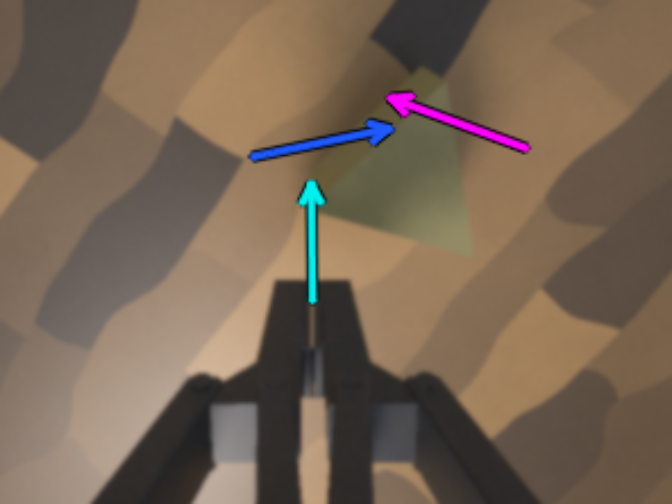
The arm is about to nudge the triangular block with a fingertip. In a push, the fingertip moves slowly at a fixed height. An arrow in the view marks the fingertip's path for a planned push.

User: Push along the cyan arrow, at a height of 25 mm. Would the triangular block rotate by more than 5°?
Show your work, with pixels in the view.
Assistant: The push goes from (312, 300) to (311, 184).
In the view, it goes mostly up.
The center of mass is at (399, 167). Projected to the push's height, it's at (404, 176).
The push's line passes left of the center of mass.
Pushing up, left of the center of mass, turns it clockwise.
Answer: Yes.
